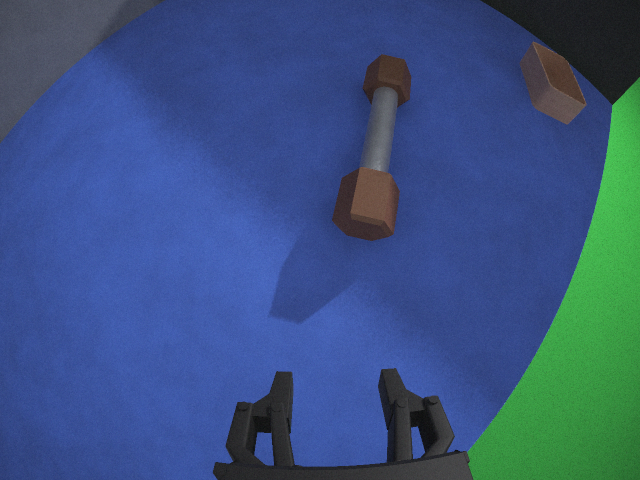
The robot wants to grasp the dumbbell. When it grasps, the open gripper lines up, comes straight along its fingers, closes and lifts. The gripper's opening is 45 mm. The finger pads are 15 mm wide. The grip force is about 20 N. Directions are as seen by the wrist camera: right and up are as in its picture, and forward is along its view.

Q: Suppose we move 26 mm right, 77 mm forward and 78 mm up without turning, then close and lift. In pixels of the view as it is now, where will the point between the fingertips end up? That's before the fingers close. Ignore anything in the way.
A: (367, 233)

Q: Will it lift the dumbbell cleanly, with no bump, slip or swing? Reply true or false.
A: false
